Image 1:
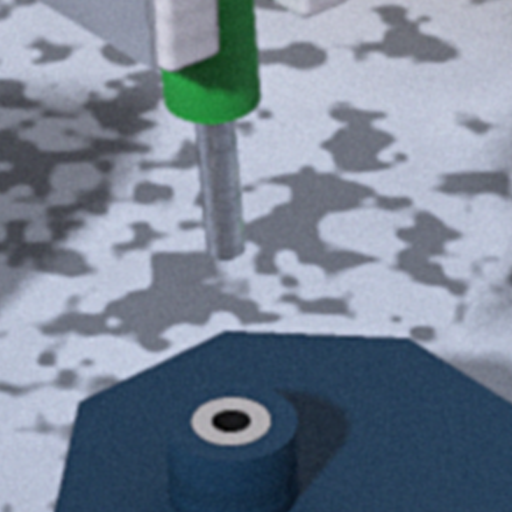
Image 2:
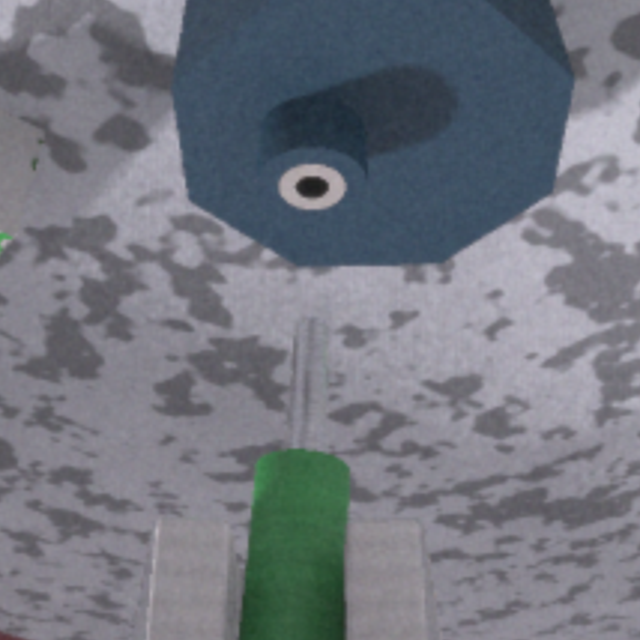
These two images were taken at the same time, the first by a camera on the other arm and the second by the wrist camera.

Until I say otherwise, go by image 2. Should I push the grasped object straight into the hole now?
Not yet. Tilt the grasped object's back end 3.1° right, pivoting on its tip. Then push it straight in.
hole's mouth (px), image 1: [231, 421]
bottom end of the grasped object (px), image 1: [226, 253]
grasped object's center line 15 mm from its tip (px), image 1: [215, 124]
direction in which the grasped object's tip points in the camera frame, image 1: [-0.01, 0.74, 0.67]
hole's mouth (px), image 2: [312, 187]
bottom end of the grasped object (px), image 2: [312, 325]
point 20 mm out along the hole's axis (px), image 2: [312, 318]
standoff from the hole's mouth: 21.0 mm
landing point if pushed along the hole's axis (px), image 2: [312, 187]
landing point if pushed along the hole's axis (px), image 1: [232, 421]
